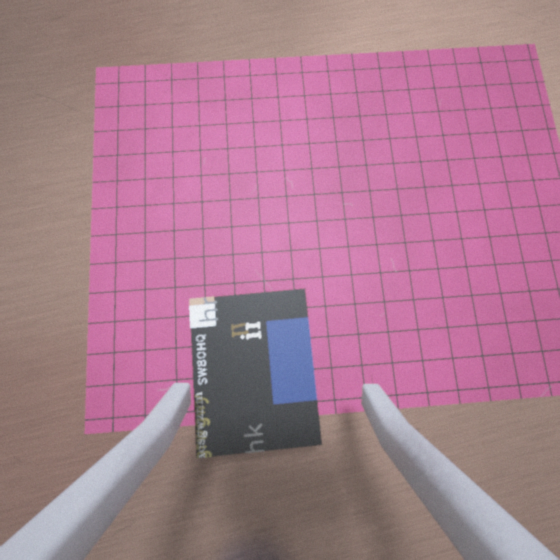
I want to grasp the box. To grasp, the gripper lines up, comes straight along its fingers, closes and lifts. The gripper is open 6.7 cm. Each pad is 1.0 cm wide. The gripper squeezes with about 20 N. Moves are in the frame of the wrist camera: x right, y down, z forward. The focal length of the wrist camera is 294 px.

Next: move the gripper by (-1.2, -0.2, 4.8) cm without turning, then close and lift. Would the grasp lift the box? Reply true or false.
true

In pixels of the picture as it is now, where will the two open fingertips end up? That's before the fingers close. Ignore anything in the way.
(195, 358) and (316, 358)

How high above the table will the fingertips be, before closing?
0.9 cm
